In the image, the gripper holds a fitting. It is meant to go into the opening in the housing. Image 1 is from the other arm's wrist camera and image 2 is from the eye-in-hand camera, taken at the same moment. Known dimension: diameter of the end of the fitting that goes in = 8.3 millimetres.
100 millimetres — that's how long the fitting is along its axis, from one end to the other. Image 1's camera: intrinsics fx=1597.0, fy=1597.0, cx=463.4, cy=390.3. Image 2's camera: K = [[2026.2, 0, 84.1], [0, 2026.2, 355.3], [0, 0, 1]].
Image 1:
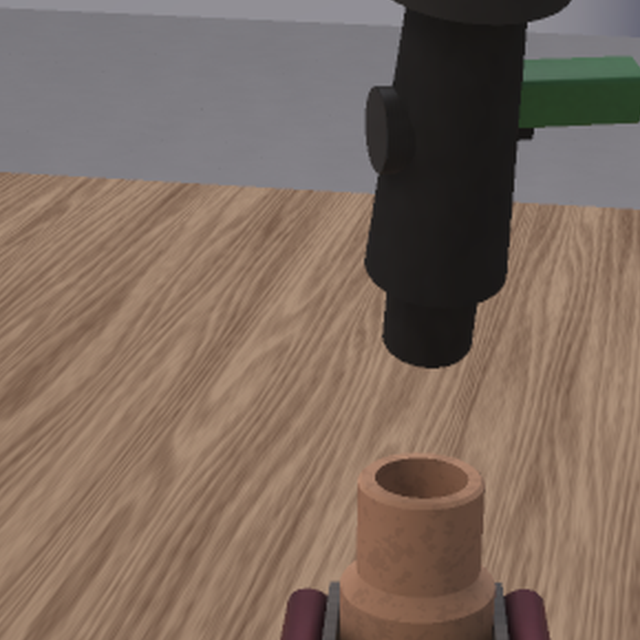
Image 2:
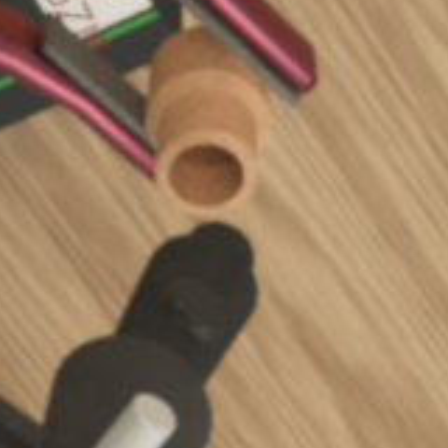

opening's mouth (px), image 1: (421, 477)
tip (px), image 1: (426, 342)
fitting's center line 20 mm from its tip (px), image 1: (449, 153)
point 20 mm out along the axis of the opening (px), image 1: (429, 274)
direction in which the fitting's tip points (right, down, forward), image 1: [-0.11, 0.78, 0.61]
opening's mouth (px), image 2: (206, 175)
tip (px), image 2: (219, 253)
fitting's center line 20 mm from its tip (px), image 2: (173, 335)
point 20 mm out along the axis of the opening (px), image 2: (202, 277)
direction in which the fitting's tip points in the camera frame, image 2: [0.30, -0.46, 0.83]
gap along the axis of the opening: 12.6 mm
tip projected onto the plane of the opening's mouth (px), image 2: (221, 190)
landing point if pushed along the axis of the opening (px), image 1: (422, 465)

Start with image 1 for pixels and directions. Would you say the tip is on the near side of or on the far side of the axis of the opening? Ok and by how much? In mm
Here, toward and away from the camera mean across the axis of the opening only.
far side, 2.7 mm

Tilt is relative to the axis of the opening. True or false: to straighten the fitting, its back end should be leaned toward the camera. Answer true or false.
false

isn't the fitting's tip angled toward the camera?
no
